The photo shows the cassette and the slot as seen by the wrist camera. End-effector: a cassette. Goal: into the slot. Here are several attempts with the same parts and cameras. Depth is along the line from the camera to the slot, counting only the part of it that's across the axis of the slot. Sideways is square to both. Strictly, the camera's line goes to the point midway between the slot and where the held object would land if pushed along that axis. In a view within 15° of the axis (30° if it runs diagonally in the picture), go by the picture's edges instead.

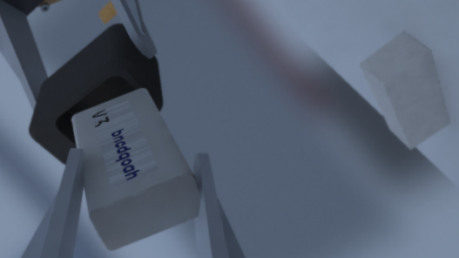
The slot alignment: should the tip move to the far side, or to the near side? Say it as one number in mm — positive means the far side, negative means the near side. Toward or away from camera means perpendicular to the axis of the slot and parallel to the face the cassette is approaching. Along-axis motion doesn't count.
+2.7

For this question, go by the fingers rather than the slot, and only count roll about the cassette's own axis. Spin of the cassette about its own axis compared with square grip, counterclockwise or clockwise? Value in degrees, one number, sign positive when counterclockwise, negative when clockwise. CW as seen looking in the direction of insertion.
+20.3

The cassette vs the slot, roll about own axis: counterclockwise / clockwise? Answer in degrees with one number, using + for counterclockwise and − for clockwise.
-21.8

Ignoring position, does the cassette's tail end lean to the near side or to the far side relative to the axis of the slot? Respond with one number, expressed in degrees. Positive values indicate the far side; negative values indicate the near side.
-7.2

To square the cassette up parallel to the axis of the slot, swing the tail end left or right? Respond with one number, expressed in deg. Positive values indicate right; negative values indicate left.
-9.5

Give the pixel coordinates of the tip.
[115, 118]

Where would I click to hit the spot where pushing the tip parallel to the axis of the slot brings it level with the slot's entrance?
[115, 109]

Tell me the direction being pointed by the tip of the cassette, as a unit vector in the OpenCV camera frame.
[-0.22, -0.53, 0.82]

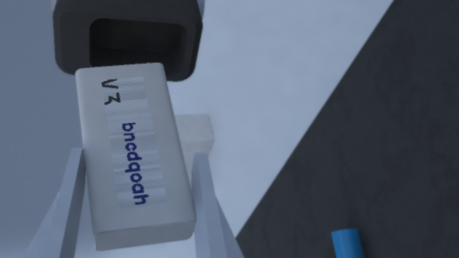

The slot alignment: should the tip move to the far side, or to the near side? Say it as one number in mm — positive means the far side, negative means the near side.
-4.6

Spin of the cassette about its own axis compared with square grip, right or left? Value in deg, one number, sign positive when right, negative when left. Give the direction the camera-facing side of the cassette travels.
+2.1

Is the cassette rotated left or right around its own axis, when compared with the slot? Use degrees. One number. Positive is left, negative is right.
+3.0

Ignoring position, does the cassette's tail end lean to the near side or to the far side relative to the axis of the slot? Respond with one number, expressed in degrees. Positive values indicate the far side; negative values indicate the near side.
+18.0

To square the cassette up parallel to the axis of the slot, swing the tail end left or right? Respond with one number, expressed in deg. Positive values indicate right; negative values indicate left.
-8.3

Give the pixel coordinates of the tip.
[119, 80]

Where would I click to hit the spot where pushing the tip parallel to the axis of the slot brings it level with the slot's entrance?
[120, 61]

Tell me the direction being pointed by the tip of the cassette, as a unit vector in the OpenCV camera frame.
[-0.16, -0.88, 0.45]

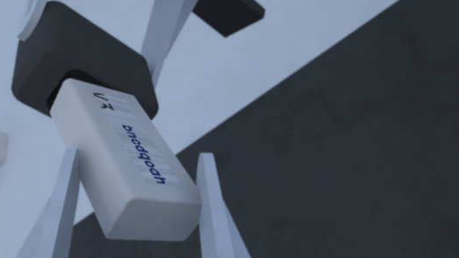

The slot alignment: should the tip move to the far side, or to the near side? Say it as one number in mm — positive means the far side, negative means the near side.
+3.9

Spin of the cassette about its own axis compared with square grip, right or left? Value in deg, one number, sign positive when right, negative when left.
+28.6

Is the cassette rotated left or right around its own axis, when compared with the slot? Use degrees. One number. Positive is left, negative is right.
+8.5

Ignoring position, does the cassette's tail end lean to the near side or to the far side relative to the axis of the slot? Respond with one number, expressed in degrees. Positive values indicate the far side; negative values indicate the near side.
+2.6

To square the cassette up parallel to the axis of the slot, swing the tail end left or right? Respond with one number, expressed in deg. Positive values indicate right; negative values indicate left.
-15.7

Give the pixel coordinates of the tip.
[93, 105]

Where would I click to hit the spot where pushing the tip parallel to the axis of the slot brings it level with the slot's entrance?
[93, 98]

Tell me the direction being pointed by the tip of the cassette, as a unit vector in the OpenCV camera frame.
[-0.40, -0.65, 0.64]

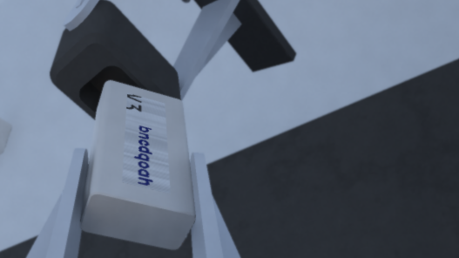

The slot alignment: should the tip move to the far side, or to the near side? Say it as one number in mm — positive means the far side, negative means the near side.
+4.8

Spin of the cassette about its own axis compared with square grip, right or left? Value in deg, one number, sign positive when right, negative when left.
+15.7

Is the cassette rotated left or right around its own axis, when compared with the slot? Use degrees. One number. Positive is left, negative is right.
+30.4

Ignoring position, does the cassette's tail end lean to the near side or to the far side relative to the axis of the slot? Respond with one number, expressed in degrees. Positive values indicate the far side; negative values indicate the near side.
0.0

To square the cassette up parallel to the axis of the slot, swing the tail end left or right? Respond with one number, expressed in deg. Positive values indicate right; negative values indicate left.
0.0

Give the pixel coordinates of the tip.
[139, 107]

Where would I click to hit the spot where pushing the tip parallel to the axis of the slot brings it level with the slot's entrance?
[139, 95]

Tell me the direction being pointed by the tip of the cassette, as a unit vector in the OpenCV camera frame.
[0.00, -0.65, 0.76]

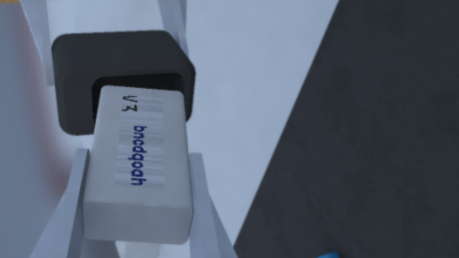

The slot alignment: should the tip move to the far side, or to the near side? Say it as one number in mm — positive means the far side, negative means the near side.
-0.4

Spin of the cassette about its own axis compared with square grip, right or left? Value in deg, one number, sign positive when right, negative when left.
+2.7

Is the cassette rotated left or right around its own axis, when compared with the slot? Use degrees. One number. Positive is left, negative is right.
-2.7

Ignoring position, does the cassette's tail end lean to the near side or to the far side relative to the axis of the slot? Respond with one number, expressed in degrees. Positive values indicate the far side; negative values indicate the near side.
+1.0

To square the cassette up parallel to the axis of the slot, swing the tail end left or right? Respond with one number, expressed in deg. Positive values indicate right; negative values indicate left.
+13.8

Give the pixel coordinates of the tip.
[141, 106]

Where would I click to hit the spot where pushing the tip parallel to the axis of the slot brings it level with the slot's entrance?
[139, 101]

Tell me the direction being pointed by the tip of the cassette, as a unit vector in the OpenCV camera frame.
[0.01, -0.66, 0.75]

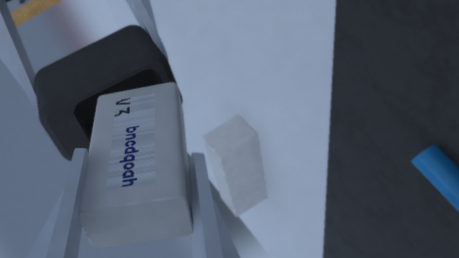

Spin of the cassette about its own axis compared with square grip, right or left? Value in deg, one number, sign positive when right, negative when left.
-14.9

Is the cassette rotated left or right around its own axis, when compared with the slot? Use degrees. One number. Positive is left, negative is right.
-8.5

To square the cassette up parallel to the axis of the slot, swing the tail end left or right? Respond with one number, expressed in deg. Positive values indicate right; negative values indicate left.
+16.2

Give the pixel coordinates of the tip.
[141, 106]

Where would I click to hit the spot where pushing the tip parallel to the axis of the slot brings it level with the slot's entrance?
[138, 101]

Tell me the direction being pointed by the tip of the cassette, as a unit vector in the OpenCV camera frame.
[0.01, -0.66, 0.75]

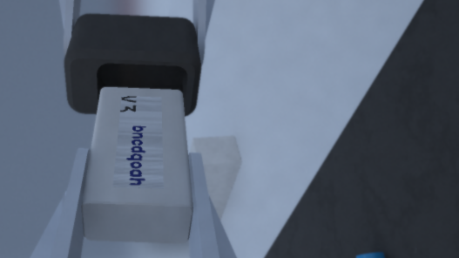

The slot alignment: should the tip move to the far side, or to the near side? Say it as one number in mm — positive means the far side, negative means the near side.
0.0

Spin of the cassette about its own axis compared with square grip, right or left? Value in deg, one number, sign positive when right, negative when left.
0.0

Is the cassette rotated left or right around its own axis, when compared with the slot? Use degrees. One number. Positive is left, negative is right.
0.0

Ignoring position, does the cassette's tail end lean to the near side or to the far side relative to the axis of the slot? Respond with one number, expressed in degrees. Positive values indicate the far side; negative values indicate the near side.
0.0

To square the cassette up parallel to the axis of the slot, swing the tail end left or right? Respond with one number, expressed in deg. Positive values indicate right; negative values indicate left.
0.0

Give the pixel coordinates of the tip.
[141, 106]

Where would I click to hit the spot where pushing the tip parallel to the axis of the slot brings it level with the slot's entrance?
[141, 88]

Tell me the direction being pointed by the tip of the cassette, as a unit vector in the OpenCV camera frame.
[0.01, -0.66, 0.75]

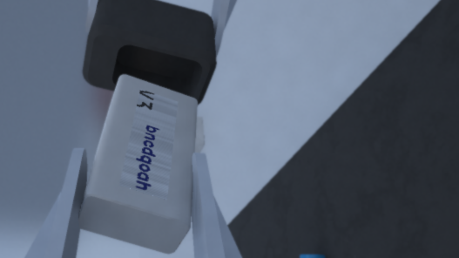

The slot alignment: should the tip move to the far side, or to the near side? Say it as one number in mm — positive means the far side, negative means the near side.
+2.6

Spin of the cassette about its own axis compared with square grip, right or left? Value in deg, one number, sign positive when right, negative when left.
+15.9

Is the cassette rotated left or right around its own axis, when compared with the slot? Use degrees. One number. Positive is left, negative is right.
-4.8

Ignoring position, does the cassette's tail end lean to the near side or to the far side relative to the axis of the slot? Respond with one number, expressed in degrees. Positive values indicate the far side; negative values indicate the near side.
-0.5

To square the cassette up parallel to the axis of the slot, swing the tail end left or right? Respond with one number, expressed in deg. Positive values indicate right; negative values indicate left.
+2.7

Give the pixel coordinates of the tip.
[153, 102]

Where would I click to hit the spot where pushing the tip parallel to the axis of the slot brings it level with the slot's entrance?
[156, 68]

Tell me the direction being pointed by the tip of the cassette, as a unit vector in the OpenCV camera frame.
[0.11, -0.69, 0.71]
